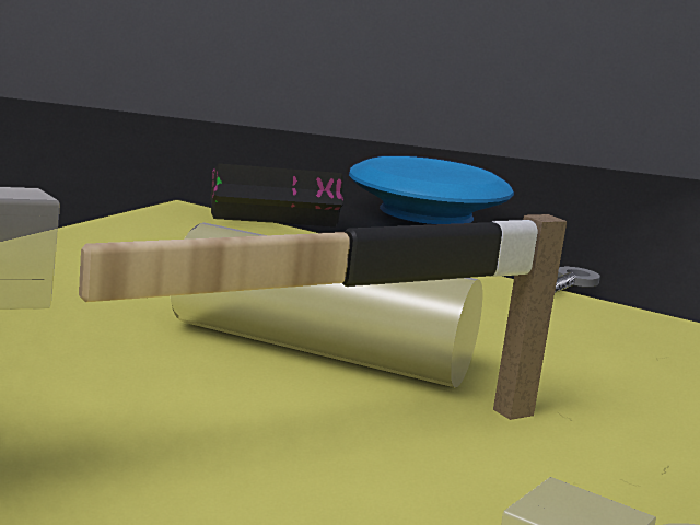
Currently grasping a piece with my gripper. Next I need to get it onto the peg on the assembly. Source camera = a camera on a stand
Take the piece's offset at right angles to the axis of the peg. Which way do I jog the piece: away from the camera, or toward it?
toward
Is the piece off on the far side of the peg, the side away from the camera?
Yes
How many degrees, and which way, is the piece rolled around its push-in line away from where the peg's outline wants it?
2° counterclockwise.
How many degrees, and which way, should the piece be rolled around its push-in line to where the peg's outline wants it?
2° clockwise.
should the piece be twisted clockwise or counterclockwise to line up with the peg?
clockwise
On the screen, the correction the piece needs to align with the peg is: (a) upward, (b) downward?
(b) downward
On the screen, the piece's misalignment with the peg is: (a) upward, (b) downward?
(a) upward
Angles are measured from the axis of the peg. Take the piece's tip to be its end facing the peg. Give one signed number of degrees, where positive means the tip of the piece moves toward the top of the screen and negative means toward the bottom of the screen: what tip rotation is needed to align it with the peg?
3
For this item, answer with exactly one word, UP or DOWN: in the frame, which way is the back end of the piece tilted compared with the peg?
UP
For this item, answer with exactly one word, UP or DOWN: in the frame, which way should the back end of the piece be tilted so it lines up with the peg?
DOWN
